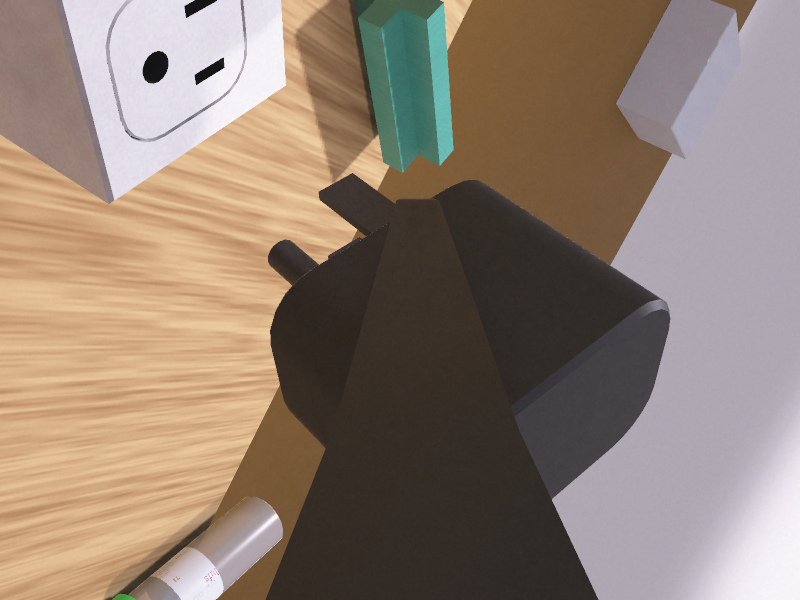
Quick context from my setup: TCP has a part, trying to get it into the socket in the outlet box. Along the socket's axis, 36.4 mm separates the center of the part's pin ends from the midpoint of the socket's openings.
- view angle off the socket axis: 49.3°
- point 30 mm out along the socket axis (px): (325, 126)
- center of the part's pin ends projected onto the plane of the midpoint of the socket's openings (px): (142, 134)
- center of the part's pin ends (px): (311, 233)
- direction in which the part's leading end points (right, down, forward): [-0.65, -0.53, 0.55]
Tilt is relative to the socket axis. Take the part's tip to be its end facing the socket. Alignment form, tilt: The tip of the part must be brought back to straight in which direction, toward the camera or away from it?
The tip must be brought back 12.8° toward the camera.
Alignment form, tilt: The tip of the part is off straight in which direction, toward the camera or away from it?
The tip is off straight by 12.8° away from the camera.
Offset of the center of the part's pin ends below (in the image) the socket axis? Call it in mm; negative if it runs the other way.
15.0
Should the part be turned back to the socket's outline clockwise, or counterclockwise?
clockwise
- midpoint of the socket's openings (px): (182, 51)
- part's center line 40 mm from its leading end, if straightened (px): (542, 368)
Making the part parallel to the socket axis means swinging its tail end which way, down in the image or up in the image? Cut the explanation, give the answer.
up
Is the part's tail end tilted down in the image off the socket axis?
yes
